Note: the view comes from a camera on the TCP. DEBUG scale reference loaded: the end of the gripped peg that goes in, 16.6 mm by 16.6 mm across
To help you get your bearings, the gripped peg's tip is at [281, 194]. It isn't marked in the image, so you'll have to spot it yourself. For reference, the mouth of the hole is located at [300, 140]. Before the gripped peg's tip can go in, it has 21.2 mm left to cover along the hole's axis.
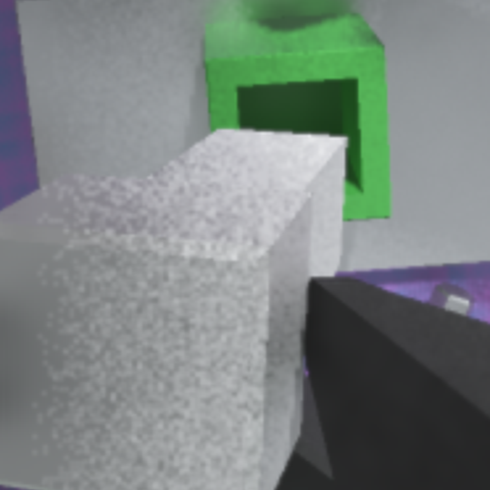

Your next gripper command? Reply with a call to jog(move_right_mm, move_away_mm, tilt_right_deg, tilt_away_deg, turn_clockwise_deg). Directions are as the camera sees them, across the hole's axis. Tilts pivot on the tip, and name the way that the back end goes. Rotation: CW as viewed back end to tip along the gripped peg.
jog(4.2, -0.6, 13, 8, -5)
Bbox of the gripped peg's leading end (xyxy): [226, 136, 338, 252]
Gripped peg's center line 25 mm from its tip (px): [237, 243]
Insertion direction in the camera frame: [0.07, -0.36, 0.93]
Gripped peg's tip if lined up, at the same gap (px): [312, 183]
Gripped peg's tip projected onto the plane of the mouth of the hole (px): [273, 150]
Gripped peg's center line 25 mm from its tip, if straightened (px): [293, 263]
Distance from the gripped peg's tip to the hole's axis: 4.2 mm
